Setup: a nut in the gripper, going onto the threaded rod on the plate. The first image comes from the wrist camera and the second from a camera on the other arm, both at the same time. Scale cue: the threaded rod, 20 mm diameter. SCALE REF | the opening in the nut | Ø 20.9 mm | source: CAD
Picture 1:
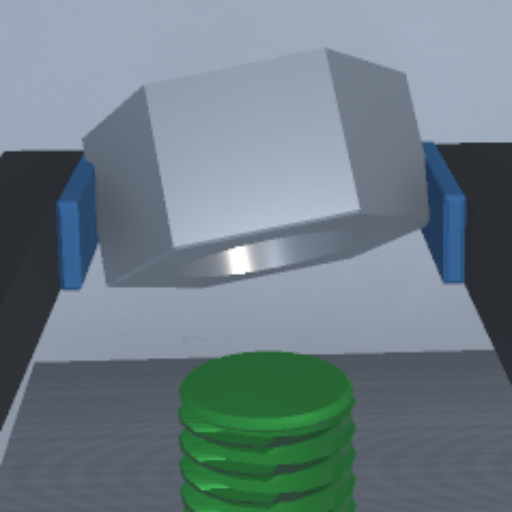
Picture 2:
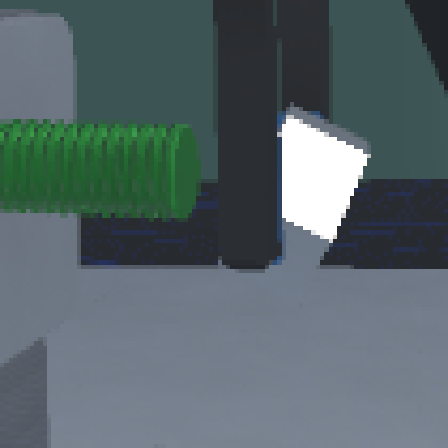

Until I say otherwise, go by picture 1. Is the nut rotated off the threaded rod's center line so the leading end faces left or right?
Right
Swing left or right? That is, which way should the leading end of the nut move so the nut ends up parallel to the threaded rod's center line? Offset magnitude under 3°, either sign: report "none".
Left
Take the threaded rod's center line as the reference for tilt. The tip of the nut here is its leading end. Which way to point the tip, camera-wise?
Away from the camera.
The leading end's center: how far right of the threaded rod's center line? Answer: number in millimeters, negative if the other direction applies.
+1
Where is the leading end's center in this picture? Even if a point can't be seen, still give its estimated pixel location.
(273, 254)
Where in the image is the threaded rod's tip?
(265, 382)
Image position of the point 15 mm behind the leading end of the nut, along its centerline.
(246, 123)
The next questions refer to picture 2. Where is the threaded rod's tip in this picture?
(187, 171)
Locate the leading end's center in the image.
(254, 181)
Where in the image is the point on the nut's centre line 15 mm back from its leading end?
(323, 215)
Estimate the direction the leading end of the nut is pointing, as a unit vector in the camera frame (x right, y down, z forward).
[-0.89, -0.42, 0.17]
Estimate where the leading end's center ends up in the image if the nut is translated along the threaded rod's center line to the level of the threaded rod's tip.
(185, 179)
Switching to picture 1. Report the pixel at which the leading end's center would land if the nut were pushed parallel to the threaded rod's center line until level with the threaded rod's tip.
(275, 377)
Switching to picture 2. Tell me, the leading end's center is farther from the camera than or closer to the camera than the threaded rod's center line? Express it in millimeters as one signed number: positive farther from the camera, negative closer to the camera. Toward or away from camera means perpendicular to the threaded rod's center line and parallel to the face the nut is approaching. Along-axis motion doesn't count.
-1
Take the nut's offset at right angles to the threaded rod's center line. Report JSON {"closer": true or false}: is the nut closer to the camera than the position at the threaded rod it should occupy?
{"closer": true}
